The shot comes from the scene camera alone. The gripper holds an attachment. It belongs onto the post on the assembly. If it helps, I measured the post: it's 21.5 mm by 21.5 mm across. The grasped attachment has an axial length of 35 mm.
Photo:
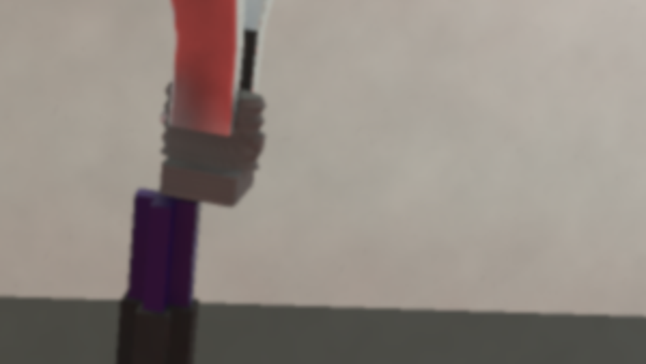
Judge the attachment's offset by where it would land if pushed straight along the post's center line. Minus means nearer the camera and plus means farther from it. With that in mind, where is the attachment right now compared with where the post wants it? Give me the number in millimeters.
+6.1 mm
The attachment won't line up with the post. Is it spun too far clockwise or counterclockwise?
It's spun 5° too far clockwise.
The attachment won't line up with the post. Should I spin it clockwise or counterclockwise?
Spin it 5° counterclockwise.
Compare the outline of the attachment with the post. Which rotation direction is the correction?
Counterclockwise
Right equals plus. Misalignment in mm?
12.7 mm
